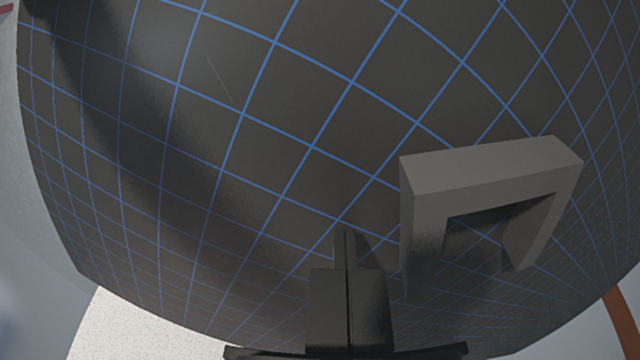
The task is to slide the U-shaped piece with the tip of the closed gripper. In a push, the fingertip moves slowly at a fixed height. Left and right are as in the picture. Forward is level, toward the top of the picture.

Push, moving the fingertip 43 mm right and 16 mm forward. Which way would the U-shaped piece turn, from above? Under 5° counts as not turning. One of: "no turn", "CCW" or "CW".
no turn
